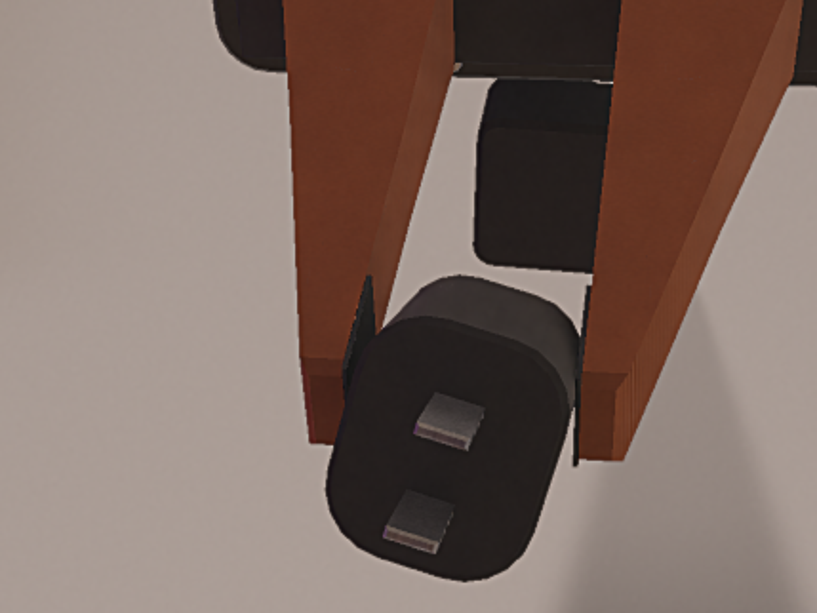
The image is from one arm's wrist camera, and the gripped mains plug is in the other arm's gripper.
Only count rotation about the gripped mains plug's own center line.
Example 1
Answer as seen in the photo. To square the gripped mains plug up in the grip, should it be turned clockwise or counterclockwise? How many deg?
15 degrees counterclockwise
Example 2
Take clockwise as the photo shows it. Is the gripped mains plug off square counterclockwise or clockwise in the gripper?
clockwise
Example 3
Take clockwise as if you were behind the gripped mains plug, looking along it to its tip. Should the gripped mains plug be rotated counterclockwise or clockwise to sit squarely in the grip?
clockwise
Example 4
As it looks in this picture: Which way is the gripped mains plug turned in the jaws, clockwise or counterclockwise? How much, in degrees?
15 degrees clockwise
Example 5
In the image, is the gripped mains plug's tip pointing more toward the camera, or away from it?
toward
